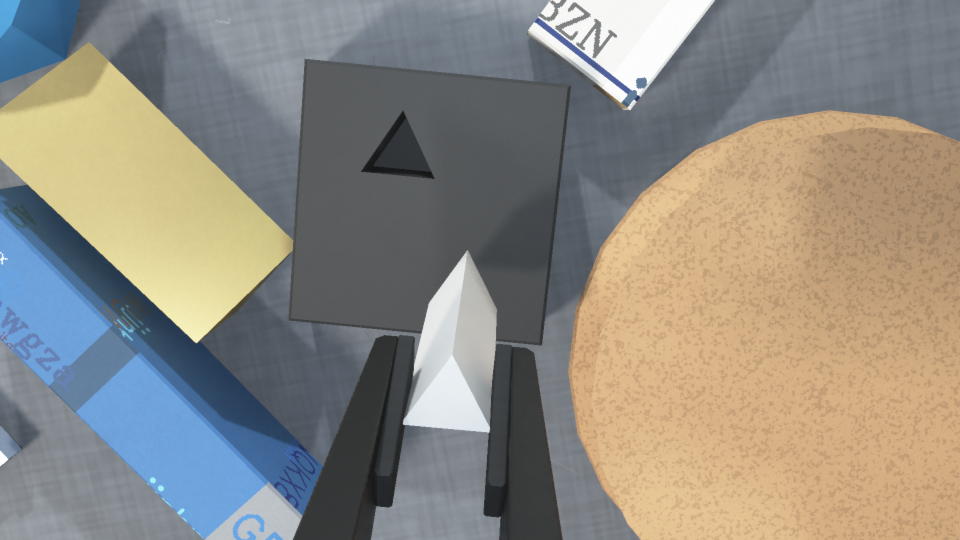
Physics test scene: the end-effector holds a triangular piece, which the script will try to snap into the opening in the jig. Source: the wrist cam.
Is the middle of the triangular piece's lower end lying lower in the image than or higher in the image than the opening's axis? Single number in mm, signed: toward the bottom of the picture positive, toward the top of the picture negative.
24.1

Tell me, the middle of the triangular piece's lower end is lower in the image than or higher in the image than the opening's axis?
Lower

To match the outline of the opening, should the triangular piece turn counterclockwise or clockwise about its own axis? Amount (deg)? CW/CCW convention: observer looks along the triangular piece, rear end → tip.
1 degree clockwise

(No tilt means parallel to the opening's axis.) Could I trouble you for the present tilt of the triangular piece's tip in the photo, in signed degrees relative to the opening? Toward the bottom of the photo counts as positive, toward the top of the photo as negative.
-8°

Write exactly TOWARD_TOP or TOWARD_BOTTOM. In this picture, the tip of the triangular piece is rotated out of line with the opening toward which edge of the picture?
TOWARD_TOP
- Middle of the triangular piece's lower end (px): (464, 287)
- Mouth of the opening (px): (399, 153)
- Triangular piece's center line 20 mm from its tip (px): (458, 328)
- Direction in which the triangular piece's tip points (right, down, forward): [0.03, -0.31, 0.95]
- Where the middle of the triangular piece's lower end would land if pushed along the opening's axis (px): (466, 278)
